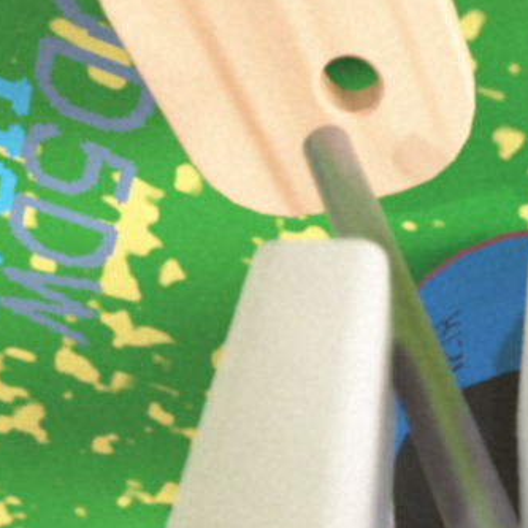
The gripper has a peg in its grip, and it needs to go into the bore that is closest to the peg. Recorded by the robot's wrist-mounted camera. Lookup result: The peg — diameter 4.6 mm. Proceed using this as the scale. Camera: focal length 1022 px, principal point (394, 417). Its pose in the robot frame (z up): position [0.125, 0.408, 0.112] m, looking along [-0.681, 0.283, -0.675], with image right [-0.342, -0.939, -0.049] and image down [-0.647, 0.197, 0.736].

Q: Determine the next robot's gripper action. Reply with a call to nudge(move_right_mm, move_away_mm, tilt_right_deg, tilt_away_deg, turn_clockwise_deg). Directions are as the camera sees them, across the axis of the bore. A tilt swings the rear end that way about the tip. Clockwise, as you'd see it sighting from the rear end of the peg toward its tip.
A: nudge(1.2, 1.1, -21, -3, 0)

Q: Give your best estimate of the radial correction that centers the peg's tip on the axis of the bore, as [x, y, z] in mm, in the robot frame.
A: [-1.6, -0.5, 0.0]

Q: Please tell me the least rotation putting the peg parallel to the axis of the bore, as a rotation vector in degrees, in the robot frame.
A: [-17, 13, 0]

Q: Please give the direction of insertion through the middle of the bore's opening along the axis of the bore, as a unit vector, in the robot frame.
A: [0.00, 0.00, -1.00]
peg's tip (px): (326, 146)
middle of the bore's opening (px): (348, 87)
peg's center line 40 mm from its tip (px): (476, 512)
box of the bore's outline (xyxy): [317, 58, 379, 115]
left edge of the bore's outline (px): (318, 81)
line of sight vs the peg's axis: 40°
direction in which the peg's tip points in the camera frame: [-0.29, -0.77, 0.57]
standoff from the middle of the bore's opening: 12.6 mm
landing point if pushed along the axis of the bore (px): (338, 74)
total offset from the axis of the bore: 1.7 mm
